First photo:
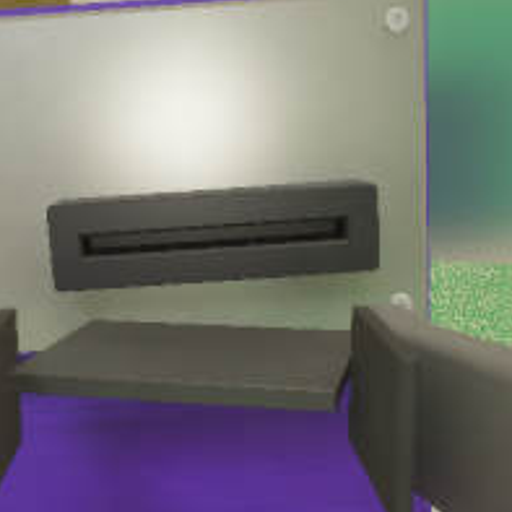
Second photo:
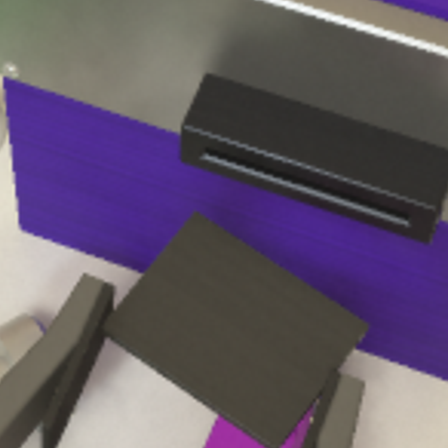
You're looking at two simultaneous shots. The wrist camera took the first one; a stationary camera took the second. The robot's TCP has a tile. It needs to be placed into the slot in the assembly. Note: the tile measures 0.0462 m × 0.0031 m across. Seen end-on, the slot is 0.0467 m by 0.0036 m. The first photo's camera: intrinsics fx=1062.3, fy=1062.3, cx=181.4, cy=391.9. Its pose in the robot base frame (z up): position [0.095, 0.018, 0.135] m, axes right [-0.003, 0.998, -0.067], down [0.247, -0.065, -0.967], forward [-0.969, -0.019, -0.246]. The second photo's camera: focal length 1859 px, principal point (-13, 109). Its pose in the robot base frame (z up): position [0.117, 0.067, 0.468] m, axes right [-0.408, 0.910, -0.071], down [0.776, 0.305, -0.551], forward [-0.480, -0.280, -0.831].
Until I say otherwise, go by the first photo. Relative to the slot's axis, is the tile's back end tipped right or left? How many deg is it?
Left, 14°
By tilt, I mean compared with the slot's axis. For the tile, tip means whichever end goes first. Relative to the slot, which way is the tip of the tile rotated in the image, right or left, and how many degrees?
Right, 14 degrees
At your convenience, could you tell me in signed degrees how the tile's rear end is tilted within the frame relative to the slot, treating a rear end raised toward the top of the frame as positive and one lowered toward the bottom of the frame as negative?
-2°
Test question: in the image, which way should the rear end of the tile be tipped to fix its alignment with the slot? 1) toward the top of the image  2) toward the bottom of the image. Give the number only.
1
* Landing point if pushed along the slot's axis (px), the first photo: (220, 319)
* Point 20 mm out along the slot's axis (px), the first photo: (217, 252)
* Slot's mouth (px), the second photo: (304, 185)
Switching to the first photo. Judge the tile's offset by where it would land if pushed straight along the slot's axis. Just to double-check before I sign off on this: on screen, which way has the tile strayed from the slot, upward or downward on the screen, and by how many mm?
Downward, 14.5 mm
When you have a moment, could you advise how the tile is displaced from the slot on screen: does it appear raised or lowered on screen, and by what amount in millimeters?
Lowered, 14.5 mm
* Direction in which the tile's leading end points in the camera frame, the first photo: [0.25, -0.27, 0.93]
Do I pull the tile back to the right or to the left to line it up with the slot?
left
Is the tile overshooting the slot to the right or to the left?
right
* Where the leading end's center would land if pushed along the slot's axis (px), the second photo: (300, 219)
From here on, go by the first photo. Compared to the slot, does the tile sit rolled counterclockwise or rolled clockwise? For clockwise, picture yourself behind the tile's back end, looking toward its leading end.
Clockwise
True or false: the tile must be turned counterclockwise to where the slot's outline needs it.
True
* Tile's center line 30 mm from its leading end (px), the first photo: (177, 380)
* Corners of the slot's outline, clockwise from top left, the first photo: (82, 237), (345, 219), (346, 239), (83, 257)
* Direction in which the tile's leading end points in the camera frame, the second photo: [0.62, -0.68, 0.38]
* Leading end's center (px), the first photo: (222, 333)
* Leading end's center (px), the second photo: (280, 269)
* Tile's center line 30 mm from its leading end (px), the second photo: (202, 368)
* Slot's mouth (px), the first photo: (214, 238)
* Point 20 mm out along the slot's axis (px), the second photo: (274, 260)
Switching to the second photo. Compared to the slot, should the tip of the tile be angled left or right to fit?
Left.
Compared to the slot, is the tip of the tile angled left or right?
Right.
